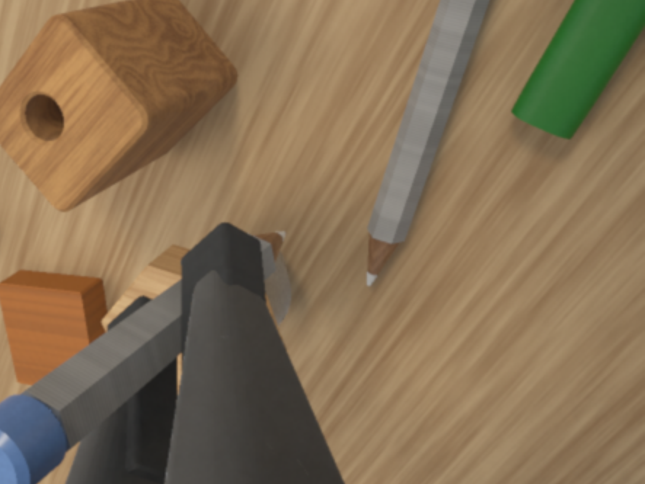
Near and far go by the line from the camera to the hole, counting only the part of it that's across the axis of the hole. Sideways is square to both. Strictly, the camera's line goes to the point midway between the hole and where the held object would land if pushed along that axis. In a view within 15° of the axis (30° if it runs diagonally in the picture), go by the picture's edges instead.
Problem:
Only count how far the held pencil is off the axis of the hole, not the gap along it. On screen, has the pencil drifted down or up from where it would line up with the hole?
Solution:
Down

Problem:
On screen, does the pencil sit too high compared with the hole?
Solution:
No

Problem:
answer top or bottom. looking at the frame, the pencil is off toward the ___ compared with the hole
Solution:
bottom

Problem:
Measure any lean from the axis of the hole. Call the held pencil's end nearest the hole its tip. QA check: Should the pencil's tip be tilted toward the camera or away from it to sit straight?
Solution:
The tip should be tilted 2° away from the camera.

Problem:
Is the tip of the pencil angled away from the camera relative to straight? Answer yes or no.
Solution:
no

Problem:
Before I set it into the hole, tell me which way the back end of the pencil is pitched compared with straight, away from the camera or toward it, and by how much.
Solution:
Away from the camera by 2°

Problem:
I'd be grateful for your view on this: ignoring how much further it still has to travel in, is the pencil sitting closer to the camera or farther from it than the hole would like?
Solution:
closer

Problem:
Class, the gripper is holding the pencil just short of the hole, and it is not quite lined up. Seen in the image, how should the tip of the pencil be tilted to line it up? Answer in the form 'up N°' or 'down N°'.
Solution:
up 4°
